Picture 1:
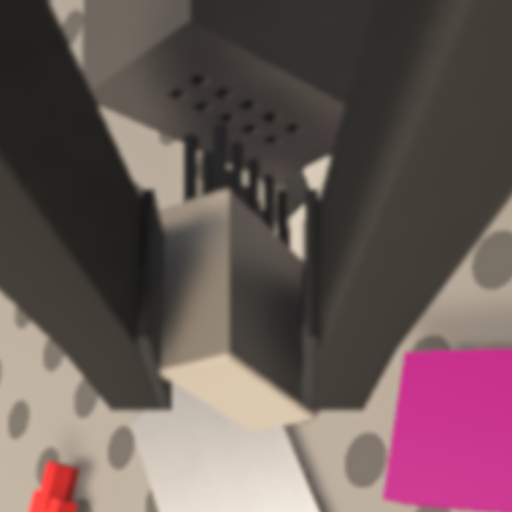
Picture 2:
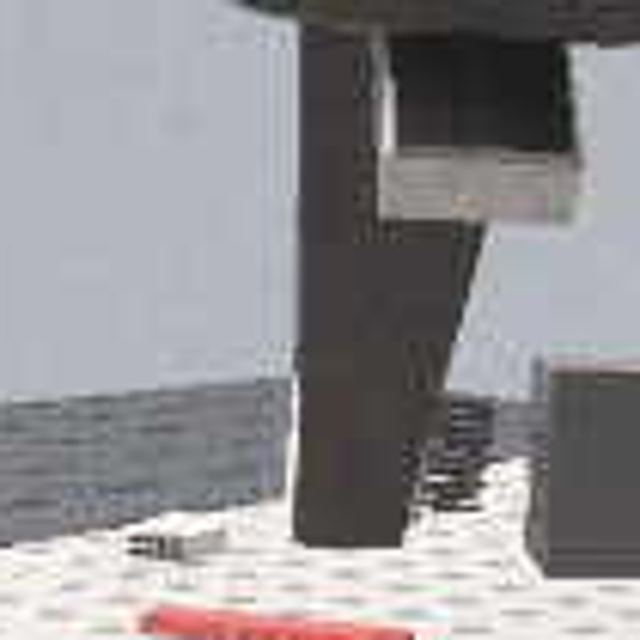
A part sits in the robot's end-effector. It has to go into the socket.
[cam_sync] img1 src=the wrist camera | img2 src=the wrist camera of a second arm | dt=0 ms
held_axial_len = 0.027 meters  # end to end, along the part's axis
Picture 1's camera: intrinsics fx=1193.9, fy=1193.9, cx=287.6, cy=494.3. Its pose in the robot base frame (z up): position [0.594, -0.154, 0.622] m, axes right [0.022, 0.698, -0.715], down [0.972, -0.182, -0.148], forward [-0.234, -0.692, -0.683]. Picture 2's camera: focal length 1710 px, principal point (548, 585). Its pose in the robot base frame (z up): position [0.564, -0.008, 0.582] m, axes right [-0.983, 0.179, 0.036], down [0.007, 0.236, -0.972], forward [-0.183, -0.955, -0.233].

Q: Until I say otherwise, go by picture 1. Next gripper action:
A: Tilt the part's rear end 4° away from the viewer, pivoting on its tip. Roll it 19° anticlockwise, as seen from its rear end. Move the part 1.8 mm away from the viewer. Then guide it straight in.

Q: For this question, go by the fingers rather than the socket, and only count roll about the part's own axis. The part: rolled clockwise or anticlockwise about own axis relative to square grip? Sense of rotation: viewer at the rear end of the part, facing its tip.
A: Anticlockwise

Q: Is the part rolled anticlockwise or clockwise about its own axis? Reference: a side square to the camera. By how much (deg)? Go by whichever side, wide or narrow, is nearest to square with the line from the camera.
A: Anticlockwise, 29°
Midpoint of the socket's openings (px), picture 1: (237, 112)
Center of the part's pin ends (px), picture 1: (238, 166)
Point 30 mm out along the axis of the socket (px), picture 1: (240, 371)
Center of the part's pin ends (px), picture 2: (487, 457)
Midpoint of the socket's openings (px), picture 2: (538, 463)
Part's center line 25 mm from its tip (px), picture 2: (305, 448)
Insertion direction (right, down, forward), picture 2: [0.98, -0.01, 0.18]
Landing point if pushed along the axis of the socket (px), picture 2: (540, 457)
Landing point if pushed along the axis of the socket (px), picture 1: (238, 103)

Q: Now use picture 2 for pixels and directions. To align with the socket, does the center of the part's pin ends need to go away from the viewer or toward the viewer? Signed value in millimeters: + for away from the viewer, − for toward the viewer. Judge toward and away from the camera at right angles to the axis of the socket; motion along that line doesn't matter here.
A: 1.6

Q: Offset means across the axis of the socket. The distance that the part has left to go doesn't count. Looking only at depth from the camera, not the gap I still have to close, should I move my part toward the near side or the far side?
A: Toward the far side.
